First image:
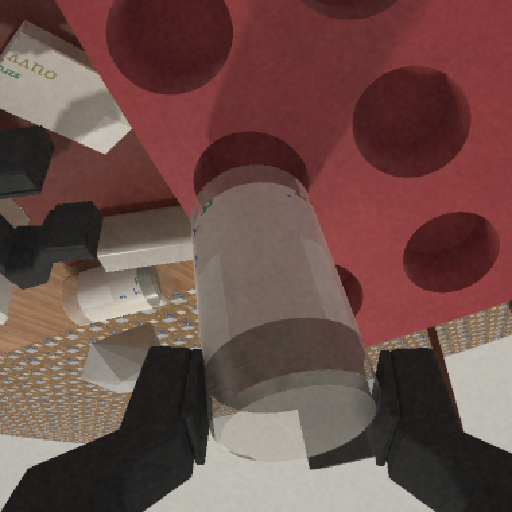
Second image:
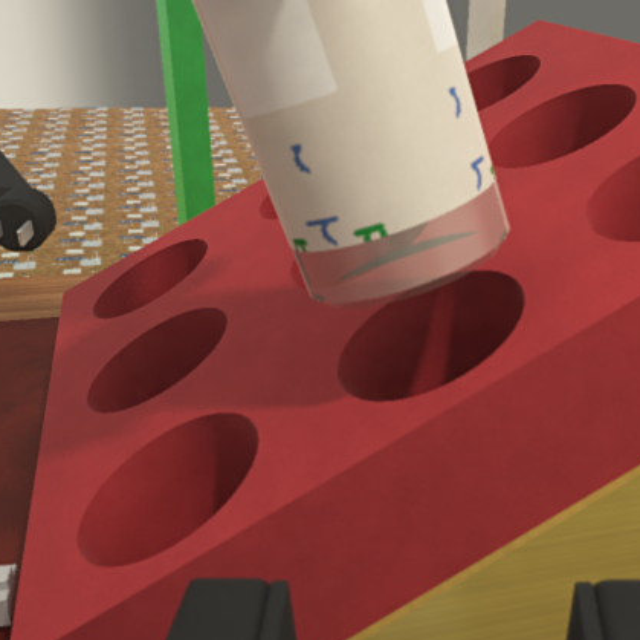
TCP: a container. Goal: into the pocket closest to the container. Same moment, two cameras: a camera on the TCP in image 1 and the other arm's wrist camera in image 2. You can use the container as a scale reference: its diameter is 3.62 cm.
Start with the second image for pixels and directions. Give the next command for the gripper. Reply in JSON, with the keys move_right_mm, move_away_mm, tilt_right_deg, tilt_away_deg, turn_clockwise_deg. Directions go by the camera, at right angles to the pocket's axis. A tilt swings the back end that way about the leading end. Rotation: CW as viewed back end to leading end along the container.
{"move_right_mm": -2.6, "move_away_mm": 0.1, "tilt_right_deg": -8, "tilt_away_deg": -9, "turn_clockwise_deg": 0}
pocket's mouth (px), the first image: [250, 184]
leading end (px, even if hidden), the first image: [250, 212]
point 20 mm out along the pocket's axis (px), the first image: [245, 219]
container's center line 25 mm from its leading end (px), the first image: [263, 269]
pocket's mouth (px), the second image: [428, 331]
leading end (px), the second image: [411, 268]
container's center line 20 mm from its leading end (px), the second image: [373, 154]
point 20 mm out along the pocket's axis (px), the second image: [379, 239]
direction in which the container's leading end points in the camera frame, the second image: [0.30, 0.86, 0.42]
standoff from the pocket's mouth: 12.6 mm
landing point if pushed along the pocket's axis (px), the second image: [441, 325]
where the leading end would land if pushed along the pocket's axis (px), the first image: [253, 191]

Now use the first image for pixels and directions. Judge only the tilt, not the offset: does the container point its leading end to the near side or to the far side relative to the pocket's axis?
near side

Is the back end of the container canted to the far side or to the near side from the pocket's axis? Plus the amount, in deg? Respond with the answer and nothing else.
3° to the far side

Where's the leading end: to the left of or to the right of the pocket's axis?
right

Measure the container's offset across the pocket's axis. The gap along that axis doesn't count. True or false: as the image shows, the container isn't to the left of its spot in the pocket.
True
